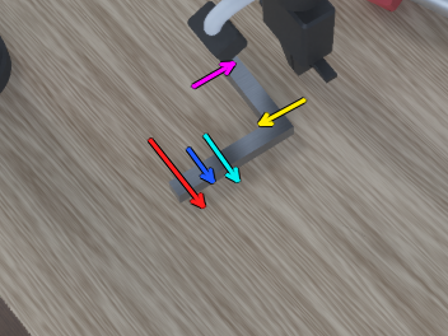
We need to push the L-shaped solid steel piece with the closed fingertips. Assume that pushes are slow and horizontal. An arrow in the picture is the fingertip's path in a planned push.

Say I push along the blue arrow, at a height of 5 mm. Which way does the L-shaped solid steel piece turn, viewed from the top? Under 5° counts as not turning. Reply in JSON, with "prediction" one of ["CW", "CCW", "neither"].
{"prediction": "CCW"}
